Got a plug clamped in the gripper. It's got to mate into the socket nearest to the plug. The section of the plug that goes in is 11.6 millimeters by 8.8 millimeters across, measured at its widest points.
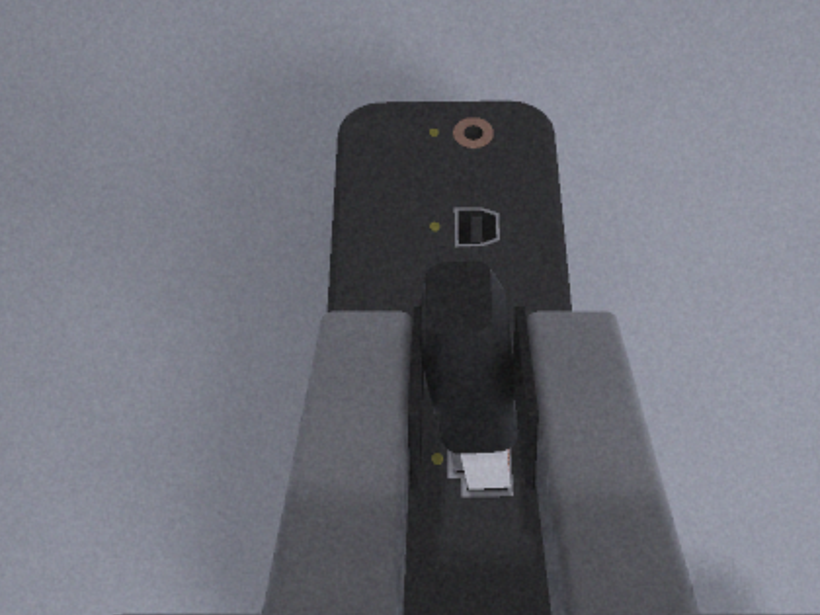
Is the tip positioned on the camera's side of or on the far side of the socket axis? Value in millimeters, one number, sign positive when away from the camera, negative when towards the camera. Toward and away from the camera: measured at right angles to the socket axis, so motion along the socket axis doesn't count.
-4
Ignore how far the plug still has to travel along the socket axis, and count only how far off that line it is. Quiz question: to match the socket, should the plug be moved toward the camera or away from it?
Away from it
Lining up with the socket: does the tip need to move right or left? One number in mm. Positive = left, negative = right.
0
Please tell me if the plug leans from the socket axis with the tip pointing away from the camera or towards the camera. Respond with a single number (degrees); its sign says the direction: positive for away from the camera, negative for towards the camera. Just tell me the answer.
-2.8
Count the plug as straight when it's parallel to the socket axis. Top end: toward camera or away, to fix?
toward
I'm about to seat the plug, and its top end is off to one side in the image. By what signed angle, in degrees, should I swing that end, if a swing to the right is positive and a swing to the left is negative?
7.3°
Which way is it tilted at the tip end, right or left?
right
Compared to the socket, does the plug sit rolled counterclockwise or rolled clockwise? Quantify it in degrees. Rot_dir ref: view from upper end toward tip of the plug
0.8° clockwise
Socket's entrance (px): (485, 458)
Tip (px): (488, 455)
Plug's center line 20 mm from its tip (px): (476, 393)
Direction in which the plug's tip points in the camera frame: [0.12, 0.61, 0.78]
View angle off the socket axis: 23.7°
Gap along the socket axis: 11 mm
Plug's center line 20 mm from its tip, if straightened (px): (493, 399)
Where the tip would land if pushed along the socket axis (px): (486, 482)
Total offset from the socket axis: 4 mm
